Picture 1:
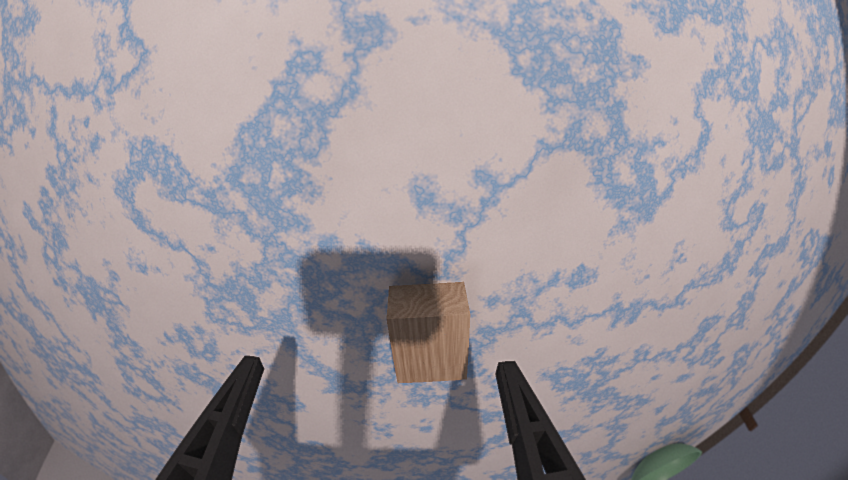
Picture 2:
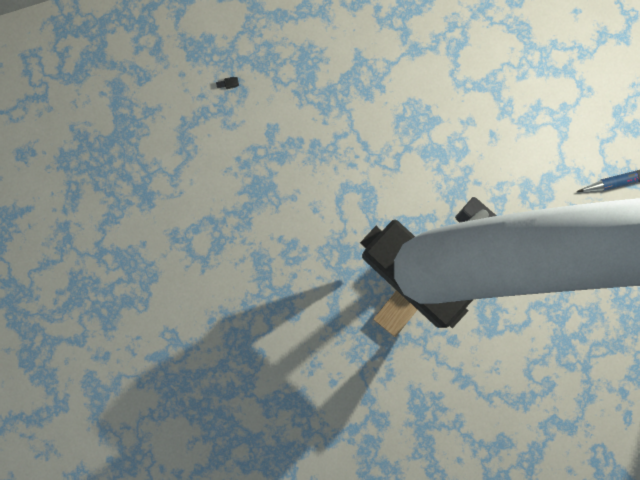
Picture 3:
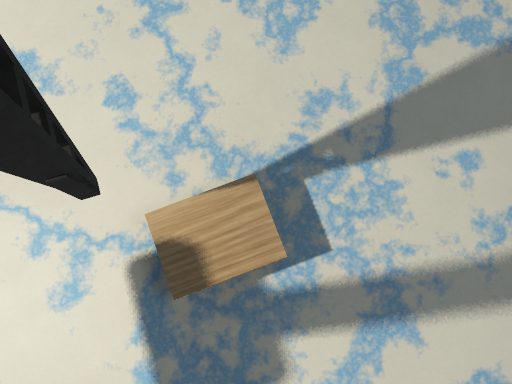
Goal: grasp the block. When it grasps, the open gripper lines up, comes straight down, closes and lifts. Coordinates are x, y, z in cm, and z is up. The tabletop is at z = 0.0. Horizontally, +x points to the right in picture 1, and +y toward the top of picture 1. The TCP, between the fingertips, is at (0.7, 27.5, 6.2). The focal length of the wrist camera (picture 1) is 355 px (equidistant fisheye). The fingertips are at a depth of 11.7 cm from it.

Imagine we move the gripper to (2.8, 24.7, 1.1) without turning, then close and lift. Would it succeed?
Yes.

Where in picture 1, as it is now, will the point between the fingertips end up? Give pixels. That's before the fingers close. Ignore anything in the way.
(428, 324)

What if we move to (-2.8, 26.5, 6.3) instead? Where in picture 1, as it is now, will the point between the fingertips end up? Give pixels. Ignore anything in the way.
(287, 384)

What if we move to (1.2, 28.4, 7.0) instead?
(385, 374)

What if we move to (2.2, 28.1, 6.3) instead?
(416, 362)

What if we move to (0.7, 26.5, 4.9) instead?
(380, 360)

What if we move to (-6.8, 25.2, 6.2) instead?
(215, 391)

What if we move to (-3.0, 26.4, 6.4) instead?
(282, 387)

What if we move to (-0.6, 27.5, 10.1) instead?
(321, 469)
